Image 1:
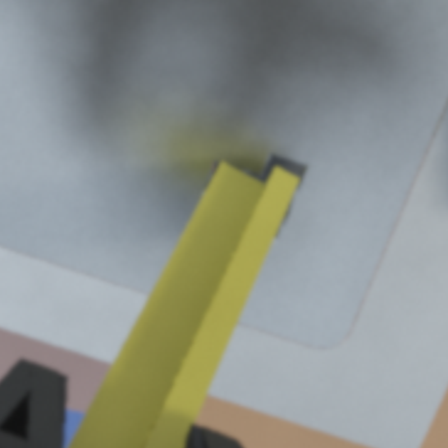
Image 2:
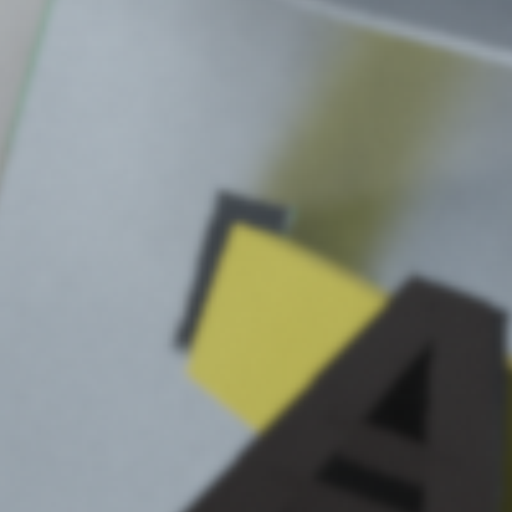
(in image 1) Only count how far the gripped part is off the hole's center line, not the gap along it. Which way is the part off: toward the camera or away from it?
Toward the camera, 1 mm.

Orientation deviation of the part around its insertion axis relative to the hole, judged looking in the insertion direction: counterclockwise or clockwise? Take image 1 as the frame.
clockwise

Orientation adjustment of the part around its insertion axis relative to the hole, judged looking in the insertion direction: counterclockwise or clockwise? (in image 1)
counterclockwise

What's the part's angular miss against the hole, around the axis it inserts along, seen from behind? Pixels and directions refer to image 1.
5 degrees clockwise

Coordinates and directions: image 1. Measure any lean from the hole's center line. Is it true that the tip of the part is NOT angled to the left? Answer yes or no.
yes

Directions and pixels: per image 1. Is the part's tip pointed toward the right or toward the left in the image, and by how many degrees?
Toward the right, 18°

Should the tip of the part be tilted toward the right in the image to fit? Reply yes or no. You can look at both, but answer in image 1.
no

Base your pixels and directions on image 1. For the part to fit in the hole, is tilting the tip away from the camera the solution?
Yes

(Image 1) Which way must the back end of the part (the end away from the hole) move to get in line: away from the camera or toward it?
Toward it
